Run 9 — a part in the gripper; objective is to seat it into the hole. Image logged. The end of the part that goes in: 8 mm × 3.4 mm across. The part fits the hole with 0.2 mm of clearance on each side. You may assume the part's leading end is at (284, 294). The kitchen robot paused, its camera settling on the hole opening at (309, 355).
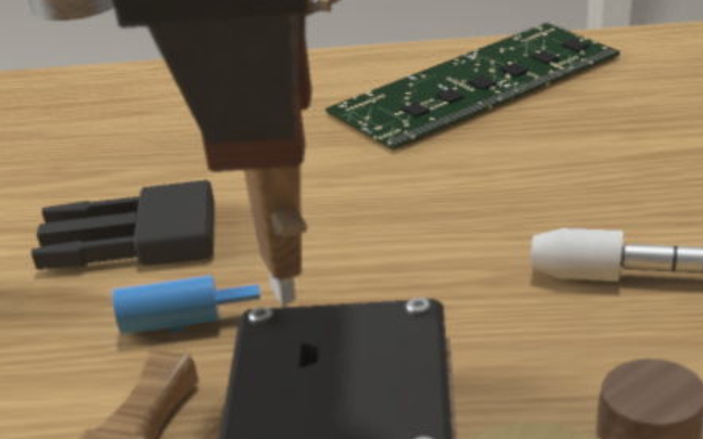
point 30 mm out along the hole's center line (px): (290, 227)
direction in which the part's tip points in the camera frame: [0.04, 0.72, 0.69]
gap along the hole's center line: 15.3 mm
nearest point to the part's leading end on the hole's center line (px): (300, 293)
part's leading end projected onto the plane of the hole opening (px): (294, 356)
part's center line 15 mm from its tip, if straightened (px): (274, 228)

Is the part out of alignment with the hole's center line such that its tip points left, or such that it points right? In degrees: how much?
left, 2 degrees

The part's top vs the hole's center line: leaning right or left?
right

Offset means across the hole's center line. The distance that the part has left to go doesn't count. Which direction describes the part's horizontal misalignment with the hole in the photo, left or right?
Left

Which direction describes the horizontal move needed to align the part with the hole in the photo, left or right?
Right

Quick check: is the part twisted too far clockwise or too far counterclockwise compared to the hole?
counterclockwise
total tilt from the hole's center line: 3 degrees
